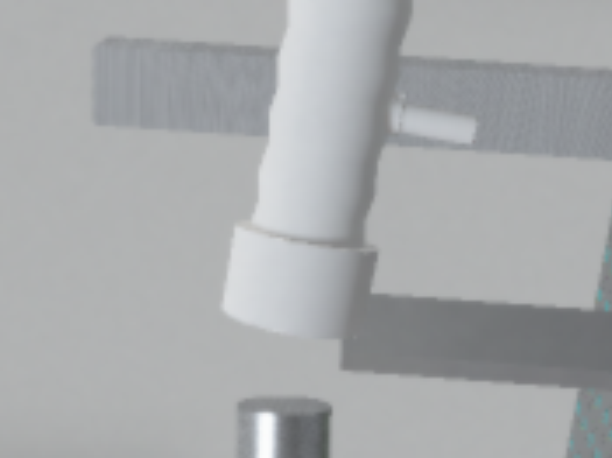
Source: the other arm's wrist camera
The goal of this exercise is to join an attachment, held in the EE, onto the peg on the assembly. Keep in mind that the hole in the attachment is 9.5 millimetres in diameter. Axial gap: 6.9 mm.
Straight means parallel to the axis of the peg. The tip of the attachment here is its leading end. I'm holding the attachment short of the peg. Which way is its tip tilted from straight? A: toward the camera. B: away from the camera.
B
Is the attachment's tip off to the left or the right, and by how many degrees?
The left, 9°
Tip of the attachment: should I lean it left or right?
Right.
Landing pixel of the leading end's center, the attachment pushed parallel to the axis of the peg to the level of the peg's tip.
(290, 394)
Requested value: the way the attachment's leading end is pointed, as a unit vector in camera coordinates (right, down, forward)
[-0.17, 0.92, 0.36]
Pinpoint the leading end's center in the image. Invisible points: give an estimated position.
(291, 321)
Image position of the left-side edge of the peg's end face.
(236, 404)
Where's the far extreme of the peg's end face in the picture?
(284, 396)
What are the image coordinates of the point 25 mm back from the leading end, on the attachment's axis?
(343, 39)
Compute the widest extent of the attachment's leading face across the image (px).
141 px
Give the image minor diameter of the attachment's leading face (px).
26 px
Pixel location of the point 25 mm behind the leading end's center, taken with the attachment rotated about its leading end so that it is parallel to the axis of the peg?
(298, 36)
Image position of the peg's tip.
(284, 405)
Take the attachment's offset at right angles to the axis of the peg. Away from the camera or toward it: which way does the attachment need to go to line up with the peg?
toward
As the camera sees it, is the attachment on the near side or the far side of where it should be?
the far side
